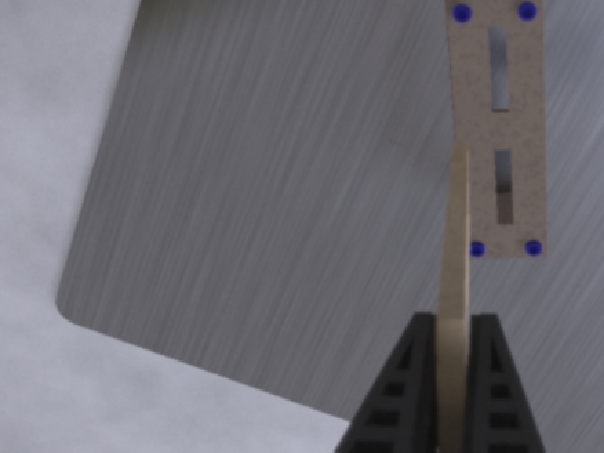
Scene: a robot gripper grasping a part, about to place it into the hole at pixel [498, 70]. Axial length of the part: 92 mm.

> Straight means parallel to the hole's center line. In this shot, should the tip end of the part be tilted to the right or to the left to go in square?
It should be tilted to the right.
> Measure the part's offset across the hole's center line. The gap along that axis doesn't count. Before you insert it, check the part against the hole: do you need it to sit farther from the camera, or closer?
Closer
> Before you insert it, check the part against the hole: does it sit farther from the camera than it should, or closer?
Farther
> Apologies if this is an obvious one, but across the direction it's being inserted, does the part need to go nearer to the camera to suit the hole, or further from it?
nearer
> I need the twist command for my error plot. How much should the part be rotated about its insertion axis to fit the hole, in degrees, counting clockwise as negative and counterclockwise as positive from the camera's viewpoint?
2°
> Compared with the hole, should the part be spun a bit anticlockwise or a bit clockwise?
anticlockwise
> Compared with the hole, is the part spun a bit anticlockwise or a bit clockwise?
clockwise
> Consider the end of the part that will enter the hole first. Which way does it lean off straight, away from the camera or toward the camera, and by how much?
Away from the camera, 12°
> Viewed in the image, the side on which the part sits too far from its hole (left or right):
Left
